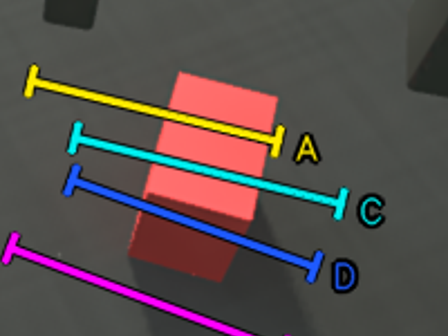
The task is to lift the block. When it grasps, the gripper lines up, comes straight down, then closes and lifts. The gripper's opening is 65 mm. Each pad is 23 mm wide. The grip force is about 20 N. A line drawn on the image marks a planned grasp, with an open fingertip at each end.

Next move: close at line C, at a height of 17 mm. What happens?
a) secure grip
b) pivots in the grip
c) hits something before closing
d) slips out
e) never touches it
a
